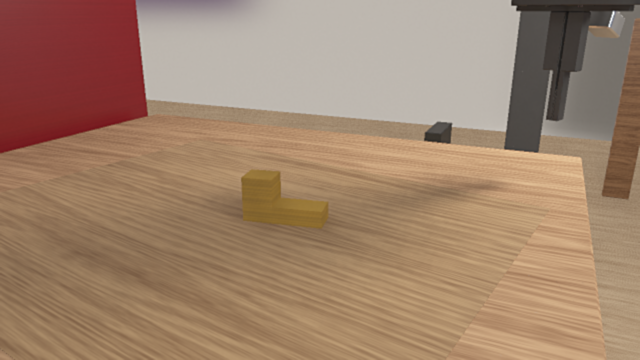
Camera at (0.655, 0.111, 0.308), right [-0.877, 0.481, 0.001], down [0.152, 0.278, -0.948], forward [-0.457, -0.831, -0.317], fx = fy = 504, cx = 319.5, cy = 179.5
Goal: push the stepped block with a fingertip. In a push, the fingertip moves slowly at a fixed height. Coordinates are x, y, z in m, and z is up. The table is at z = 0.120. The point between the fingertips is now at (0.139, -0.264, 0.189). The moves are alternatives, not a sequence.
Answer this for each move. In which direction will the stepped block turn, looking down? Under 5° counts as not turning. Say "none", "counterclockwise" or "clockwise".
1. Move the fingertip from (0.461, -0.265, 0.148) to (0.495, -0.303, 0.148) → clockwise
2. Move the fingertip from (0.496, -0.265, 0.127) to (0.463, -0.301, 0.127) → counterclockwise
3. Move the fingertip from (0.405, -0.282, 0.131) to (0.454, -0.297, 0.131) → clockwise
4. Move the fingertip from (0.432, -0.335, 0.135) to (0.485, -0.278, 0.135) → clockwise
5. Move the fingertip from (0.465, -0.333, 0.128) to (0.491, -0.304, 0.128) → counterclockwise
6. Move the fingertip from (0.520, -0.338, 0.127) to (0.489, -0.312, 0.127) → none
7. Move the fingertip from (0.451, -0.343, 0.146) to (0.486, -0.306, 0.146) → counterclockwise
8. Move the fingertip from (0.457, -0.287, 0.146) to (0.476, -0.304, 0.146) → none
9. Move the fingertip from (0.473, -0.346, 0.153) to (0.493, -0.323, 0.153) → counterclockwise
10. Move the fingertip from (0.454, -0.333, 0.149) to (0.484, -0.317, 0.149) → counterclockwise
